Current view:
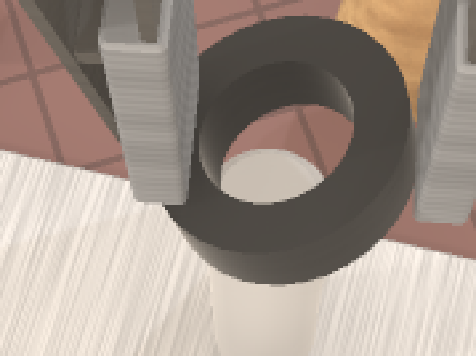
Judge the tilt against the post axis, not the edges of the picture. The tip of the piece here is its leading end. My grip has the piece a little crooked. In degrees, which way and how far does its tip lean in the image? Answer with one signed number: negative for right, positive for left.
-15.6°
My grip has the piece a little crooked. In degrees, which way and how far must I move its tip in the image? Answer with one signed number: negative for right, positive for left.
15.6°
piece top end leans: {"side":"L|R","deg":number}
{"side":"L","deg":15.6}
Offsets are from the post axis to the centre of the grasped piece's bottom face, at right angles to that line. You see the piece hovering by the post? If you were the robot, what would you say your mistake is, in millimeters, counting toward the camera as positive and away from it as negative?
-0.8 mm
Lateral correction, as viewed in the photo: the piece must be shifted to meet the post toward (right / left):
Left
